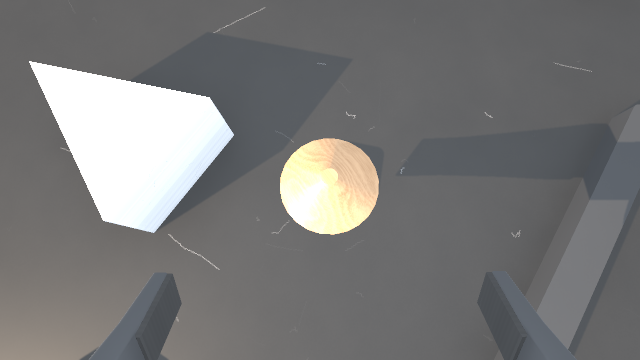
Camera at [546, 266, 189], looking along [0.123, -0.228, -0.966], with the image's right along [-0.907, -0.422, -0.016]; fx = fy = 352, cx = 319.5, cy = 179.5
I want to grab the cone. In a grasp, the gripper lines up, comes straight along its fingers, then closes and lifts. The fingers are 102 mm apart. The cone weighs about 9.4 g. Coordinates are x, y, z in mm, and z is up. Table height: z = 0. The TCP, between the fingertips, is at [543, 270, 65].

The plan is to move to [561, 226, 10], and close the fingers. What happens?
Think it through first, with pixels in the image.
Open fingertips: [233, 189] and [428, 188]
Their height above the table: 10 mm
Way in: clear.
The fingers overlap it by 6 mm from their tips.
They meet a corner or a slope.
That's too steep for friction to hold.
Answer: It slips out of the fingers as they lift.
